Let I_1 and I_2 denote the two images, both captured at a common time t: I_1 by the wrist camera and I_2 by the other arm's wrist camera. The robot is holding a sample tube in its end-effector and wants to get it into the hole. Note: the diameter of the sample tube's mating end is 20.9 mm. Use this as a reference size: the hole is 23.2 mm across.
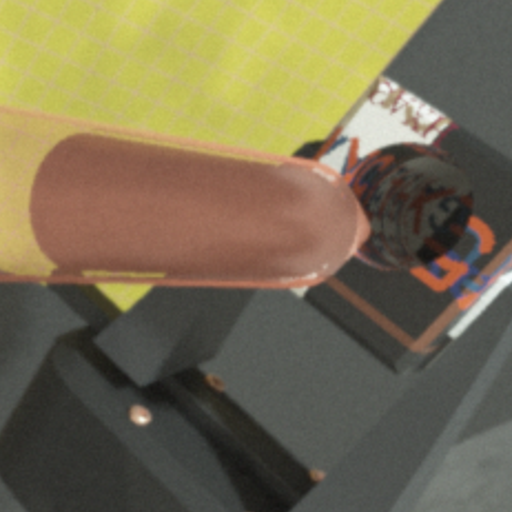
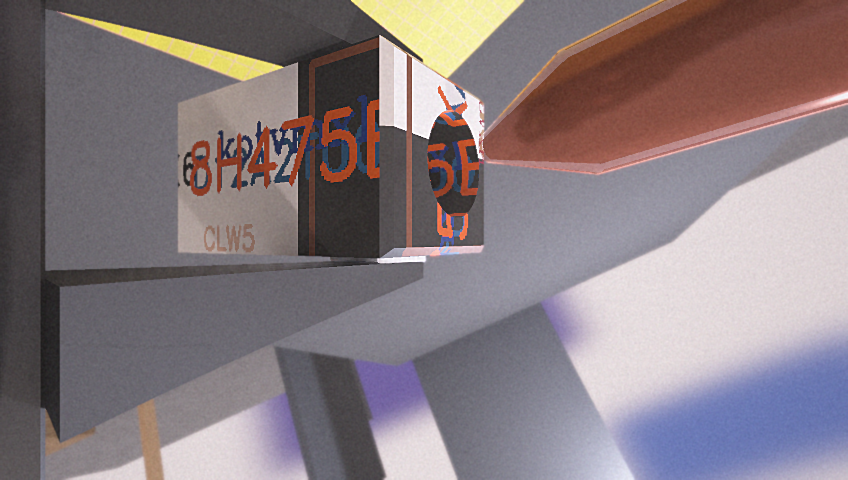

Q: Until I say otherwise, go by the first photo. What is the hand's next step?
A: Swing the sample tube's rear end 13° right, pivoting on its tip. Shift the sample tube 4.9 mm right and 4.6 mm up in the image. Then push it straight in.
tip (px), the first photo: (355, 230)
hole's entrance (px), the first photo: (400, 206)
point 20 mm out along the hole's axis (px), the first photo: (370, 198)
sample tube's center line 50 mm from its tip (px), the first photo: (175, 212)
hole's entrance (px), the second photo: (456, 164)
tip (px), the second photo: (485, 149)
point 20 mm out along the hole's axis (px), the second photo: (547, 154)
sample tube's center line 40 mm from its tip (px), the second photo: (742, 51)
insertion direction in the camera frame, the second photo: [-0.84, 0.00, 0.54]
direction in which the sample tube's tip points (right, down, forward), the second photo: [-0.74, 0.18, 0.64]
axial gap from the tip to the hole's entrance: 10.1 mm
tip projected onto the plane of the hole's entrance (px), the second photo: (440, 155)
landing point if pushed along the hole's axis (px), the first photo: (371, 233)
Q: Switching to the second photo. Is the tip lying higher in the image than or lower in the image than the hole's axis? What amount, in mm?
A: higher, 2.3 mm
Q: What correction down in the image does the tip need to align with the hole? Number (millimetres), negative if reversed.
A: 2.3
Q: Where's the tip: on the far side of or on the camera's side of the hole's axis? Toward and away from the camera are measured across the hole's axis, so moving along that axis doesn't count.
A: camera's side
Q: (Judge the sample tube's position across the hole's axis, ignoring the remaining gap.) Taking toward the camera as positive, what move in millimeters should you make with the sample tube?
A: -6.3 mm
